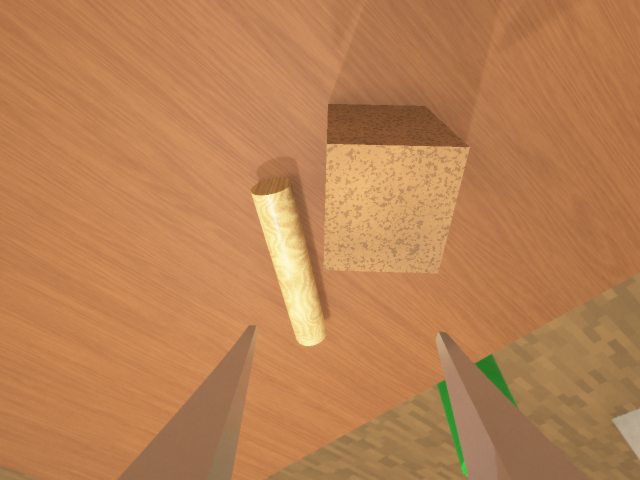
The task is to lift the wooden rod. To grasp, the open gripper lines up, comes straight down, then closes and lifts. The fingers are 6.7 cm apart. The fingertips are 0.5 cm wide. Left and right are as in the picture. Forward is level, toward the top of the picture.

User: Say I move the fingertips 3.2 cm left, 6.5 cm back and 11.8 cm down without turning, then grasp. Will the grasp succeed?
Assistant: Yes

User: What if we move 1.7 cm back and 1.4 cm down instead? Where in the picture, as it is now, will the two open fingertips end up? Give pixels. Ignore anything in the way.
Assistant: (266, 332) and (421, 337)

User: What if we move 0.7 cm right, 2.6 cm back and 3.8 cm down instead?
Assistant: (288, 309) and (421, 314)

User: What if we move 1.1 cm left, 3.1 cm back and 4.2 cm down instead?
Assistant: (256, 310) and (384, 314)

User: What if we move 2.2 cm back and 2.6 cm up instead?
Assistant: (248, 429) and (443, 437)
